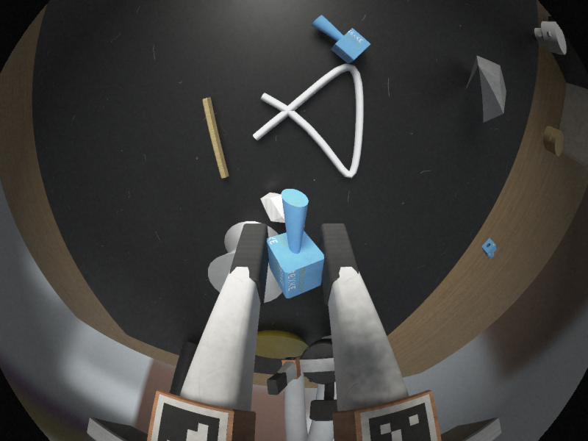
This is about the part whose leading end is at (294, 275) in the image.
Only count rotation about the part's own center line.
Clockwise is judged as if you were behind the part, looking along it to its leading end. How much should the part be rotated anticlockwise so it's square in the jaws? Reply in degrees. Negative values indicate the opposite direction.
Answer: -26
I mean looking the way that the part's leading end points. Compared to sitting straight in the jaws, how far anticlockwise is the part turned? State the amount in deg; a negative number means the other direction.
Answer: 26
